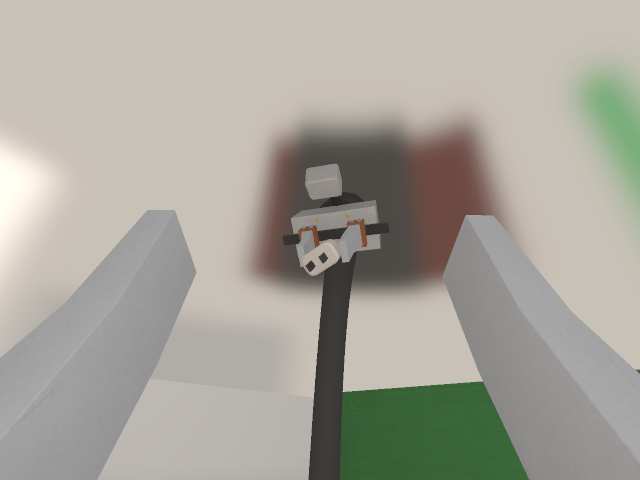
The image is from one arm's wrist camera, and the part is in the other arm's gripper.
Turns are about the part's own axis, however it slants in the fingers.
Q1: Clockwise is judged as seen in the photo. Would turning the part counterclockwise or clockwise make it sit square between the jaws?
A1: clockwise

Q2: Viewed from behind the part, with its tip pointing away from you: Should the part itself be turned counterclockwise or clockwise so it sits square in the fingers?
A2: counterclockwise

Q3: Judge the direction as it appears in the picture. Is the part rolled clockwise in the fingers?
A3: no
